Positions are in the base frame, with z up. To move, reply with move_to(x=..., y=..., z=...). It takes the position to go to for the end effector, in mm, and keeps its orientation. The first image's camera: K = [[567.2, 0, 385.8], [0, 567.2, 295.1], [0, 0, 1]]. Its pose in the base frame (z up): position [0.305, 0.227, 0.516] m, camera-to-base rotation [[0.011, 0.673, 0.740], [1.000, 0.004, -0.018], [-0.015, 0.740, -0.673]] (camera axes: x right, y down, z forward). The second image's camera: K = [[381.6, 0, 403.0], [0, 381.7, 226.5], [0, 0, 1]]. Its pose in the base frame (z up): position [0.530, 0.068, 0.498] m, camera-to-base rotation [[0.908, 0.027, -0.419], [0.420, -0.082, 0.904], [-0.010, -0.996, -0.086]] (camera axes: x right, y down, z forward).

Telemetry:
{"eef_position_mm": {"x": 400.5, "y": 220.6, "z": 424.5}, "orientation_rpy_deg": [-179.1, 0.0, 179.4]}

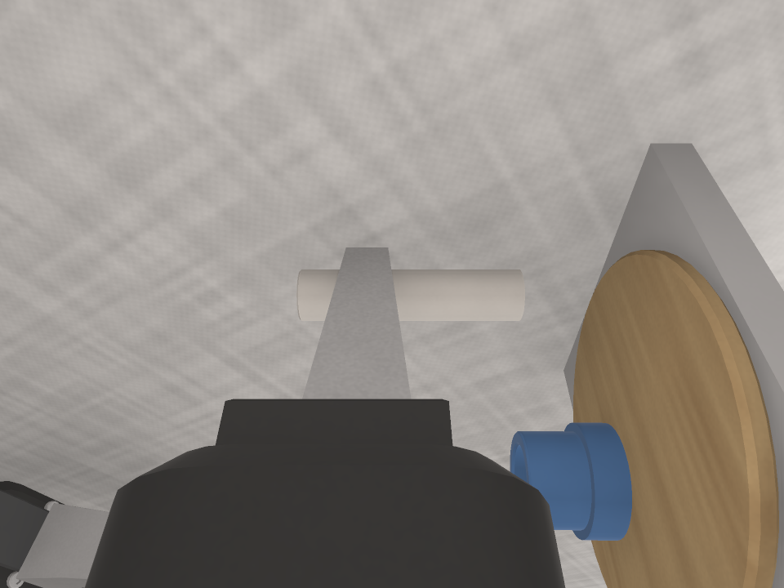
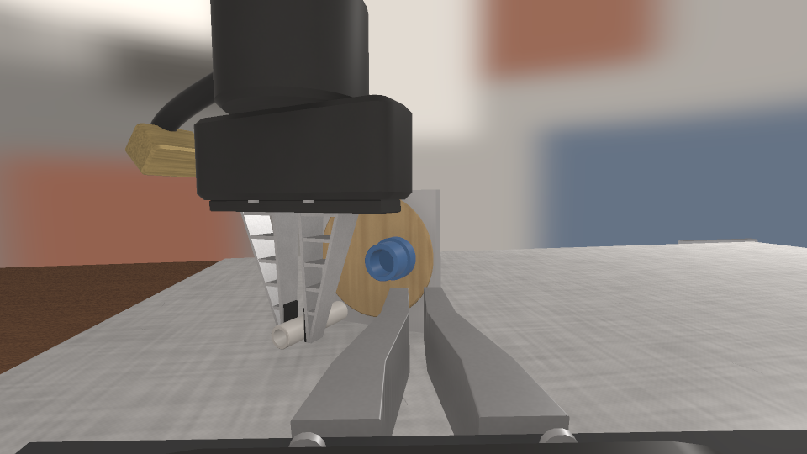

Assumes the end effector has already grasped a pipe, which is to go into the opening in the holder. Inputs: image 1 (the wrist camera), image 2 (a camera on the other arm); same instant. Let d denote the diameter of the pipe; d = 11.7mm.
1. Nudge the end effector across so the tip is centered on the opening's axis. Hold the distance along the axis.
move_to(x=429.0, y=220.6, z=455.3)
